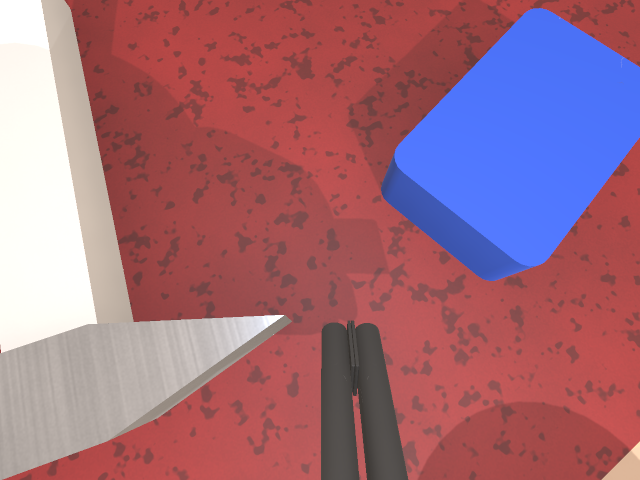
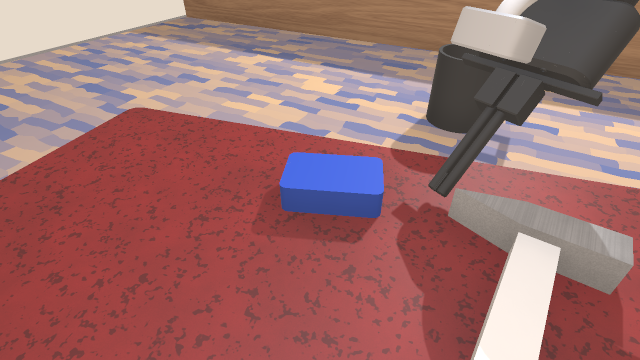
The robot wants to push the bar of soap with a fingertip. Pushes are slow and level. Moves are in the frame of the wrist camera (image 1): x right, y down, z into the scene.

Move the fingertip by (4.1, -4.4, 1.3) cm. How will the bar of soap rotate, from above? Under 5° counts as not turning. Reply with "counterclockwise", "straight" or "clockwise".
straight
